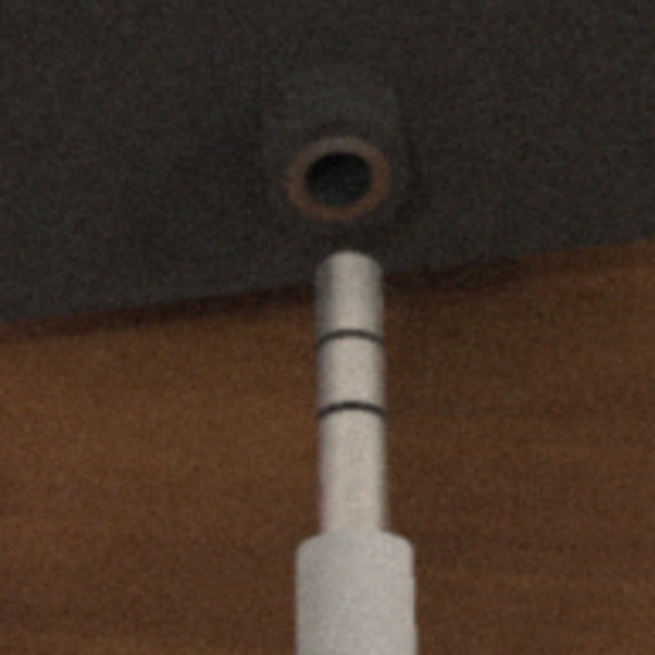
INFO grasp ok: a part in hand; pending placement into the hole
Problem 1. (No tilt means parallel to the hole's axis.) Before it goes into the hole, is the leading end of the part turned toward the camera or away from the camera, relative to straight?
toward

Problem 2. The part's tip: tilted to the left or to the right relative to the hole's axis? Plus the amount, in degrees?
right, 6°

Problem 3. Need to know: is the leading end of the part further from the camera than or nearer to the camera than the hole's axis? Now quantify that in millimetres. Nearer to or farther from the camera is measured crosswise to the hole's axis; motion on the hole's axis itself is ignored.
further, 2.9 mm

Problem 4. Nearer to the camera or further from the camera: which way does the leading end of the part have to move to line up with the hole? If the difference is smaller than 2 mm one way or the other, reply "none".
nearer
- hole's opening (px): (338, 179)
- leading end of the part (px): (348, 264)
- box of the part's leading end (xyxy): [325, 251, 371, 277]
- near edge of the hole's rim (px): (334, 151)
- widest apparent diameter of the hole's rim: 71 px
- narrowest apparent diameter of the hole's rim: 55 px
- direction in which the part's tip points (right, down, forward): [-0.03, -0.93, 0.38]
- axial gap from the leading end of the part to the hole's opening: 8.8 mm
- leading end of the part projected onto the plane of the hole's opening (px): (339, 202)
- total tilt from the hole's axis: 13°
